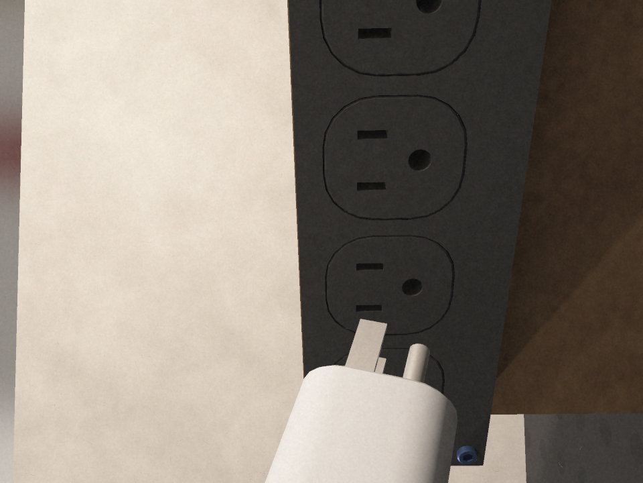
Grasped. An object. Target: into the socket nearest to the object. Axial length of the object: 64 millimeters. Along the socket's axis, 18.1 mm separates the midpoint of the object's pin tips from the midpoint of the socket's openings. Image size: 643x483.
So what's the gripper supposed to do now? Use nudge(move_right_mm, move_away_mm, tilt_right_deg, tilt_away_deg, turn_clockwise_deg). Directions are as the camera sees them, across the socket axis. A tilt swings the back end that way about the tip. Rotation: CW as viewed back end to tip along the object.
nudge(0.7, -3.9, 18, -10, 0)
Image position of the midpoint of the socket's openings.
(389, 287)
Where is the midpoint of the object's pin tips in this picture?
(395, 344)
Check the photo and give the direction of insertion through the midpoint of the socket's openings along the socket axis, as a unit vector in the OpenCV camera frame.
[0.01, -0.48, 0.88]
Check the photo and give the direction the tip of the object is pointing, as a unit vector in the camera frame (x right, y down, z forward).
[0.28, -0.65, 0.71]
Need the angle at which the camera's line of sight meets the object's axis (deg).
51
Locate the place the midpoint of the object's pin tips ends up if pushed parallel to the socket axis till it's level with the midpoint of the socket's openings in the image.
(388, 300)
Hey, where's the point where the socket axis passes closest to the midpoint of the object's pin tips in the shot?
(396, 330)
